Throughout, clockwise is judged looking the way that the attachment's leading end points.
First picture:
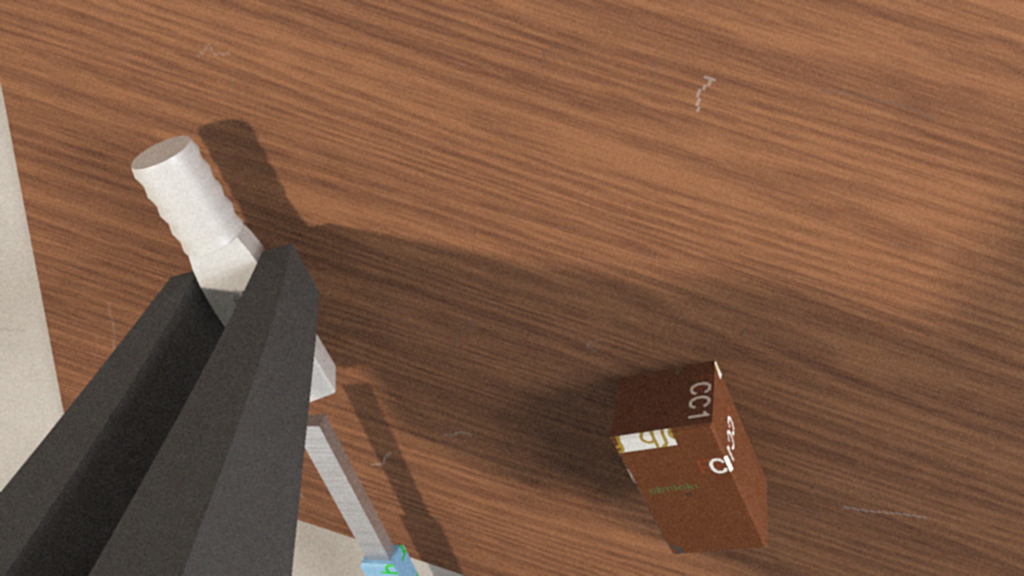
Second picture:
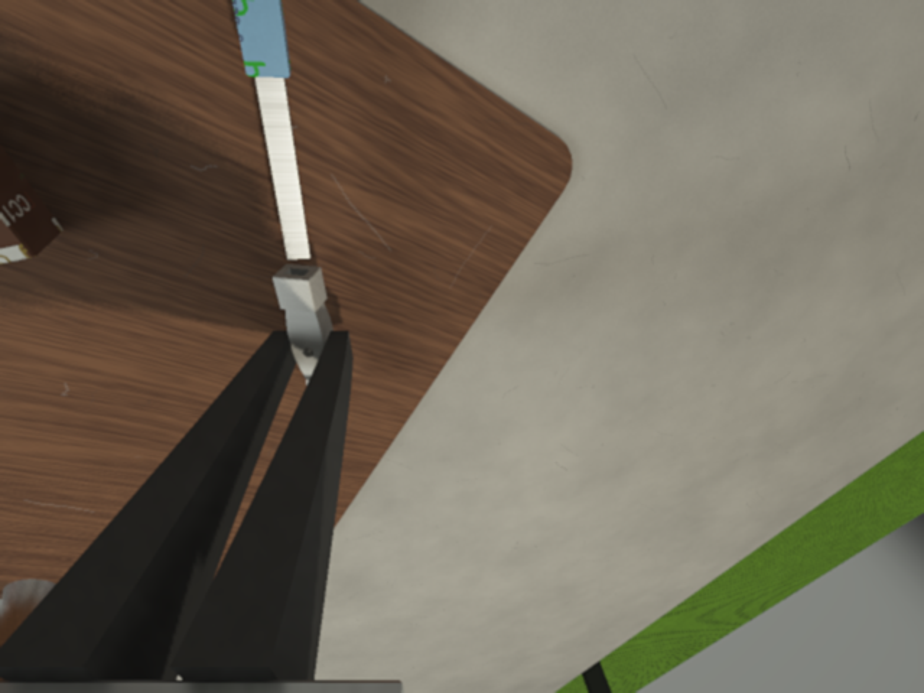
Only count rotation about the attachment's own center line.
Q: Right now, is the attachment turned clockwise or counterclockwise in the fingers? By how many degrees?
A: Counterclockwise, 11 degrees
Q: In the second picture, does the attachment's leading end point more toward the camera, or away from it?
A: Toward
